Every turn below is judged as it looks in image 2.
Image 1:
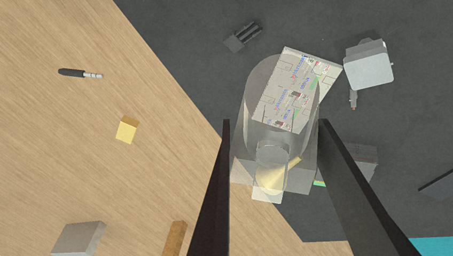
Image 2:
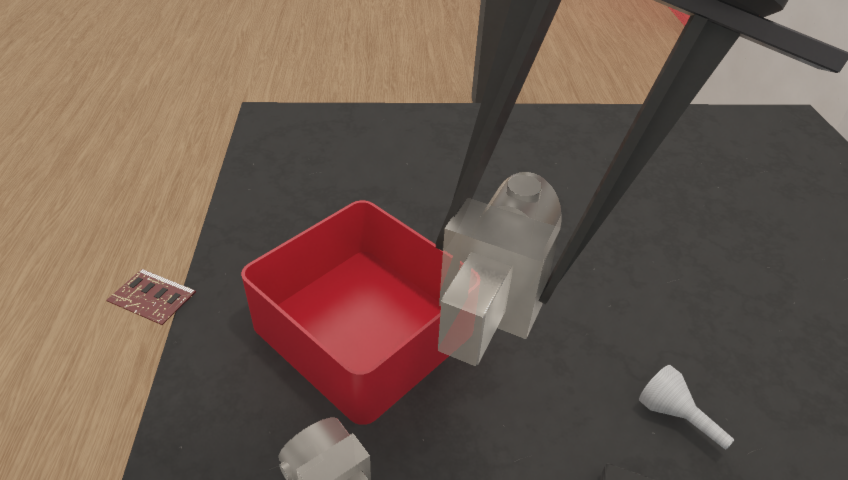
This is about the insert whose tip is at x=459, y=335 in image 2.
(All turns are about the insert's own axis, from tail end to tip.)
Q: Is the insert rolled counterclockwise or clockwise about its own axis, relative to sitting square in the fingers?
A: Counterclockwise
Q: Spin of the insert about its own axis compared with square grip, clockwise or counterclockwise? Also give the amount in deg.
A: Counterclockwise, 11°
